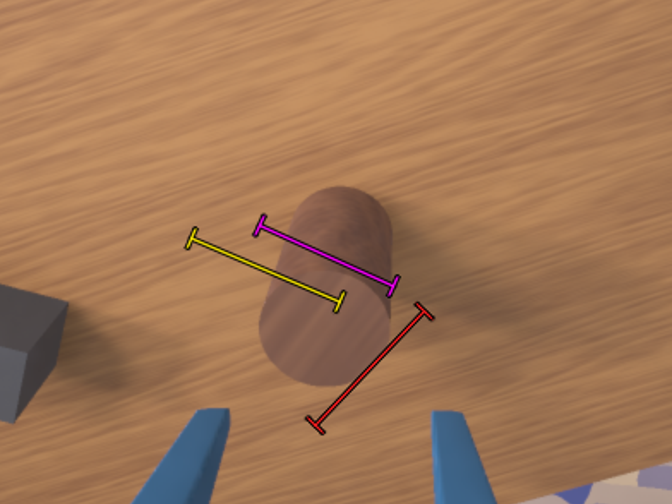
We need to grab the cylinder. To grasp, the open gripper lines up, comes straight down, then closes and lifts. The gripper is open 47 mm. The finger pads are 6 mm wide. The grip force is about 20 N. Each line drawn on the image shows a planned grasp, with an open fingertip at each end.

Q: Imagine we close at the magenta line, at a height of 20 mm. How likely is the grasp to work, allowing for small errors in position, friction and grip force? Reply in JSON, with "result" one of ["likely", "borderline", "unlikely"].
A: {"result": "likely"}
